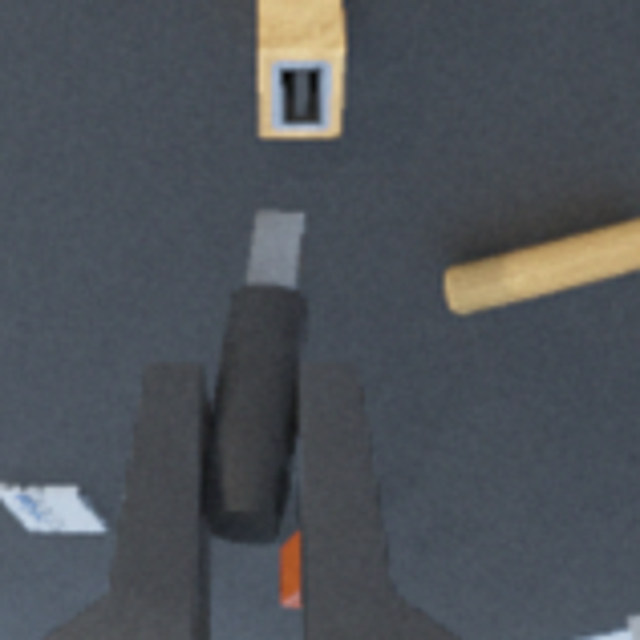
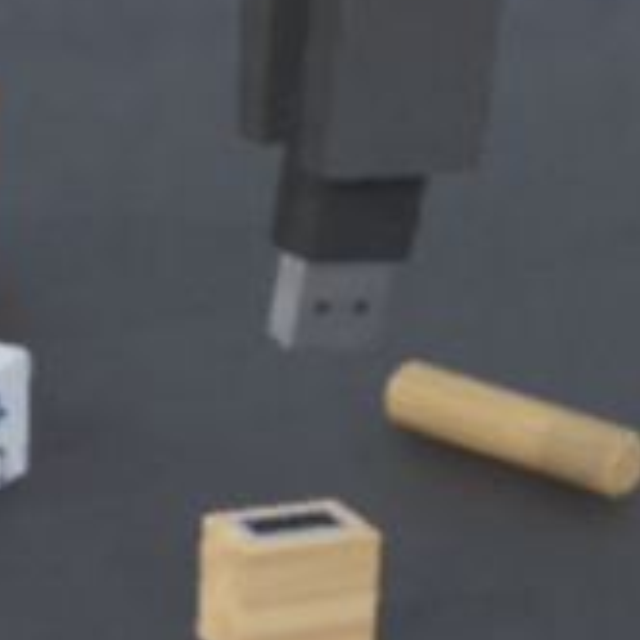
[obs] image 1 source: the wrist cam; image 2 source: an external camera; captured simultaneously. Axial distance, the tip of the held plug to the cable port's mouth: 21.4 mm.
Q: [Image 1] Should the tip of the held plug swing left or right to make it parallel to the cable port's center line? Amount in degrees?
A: left, 7 degrees
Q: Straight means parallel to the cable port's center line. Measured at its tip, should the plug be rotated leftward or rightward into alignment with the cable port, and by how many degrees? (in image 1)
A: Leftward, 7°
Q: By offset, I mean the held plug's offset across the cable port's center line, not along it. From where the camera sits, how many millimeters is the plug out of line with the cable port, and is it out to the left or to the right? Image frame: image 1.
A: 2.9 mm, to the left
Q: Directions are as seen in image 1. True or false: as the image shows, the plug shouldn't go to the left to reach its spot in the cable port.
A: True
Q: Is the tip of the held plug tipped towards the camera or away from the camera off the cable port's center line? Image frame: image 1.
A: towards
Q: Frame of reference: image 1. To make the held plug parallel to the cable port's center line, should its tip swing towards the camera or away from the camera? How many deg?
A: away, 4 degrees
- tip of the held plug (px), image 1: (280, 235)
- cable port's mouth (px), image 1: (301, 97)
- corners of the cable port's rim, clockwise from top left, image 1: (280, 67), (323, 67), (321, 124), (280, 125)
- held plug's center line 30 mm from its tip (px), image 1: (248, 482)
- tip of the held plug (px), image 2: (322, 341)
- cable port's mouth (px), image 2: (291, 523)
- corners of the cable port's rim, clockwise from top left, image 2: (236, 520), (324, 509), (347, 526), (257, 537)
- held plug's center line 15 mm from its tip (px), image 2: (347, 208)
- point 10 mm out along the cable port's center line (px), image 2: (296, 436)
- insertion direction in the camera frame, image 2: [-0.06, 0.96, 0.29]
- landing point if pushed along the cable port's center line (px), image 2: (311, 531)
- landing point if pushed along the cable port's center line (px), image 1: (279, 102)
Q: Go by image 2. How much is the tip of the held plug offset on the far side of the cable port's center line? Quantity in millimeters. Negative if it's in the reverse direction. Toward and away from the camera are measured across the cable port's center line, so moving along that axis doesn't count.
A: -2.1
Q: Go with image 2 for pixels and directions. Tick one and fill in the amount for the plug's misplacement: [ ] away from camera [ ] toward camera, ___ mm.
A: Toward camera, 2.1 mm
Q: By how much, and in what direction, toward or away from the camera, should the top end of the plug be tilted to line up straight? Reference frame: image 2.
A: 4° away from the camera
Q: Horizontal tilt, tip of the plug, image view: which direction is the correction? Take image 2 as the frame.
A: Right
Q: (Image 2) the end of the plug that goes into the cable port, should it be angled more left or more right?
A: right
